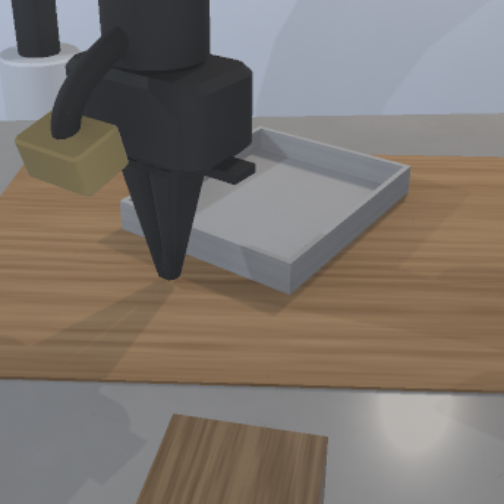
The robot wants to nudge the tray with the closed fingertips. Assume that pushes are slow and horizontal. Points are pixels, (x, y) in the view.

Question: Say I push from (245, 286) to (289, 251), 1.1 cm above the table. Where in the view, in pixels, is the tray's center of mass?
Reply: (272, 202)

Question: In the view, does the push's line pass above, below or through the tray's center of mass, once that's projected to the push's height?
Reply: Below it

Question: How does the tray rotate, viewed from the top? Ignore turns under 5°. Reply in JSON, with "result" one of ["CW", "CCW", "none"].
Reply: {"result": "CCW"}
